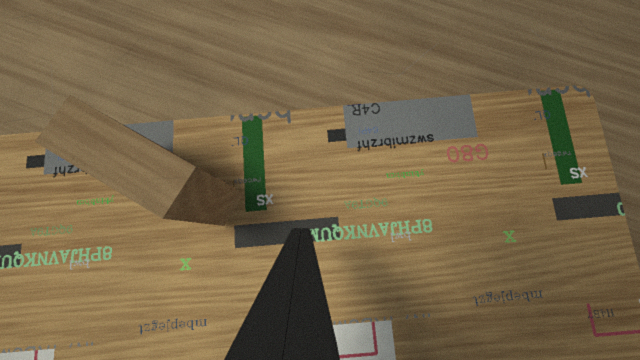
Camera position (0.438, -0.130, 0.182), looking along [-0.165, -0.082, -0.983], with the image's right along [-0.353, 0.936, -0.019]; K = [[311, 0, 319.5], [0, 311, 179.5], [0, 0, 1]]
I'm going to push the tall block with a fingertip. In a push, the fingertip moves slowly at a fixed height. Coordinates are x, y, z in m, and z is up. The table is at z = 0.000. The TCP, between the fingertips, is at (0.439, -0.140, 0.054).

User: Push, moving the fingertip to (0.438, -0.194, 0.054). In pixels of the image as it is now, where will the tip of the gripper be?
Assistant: (185, 185)

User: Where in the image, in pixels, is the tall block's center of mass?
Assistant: (161, 173)

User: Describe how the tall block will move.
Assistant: It slides along with almost no turn.
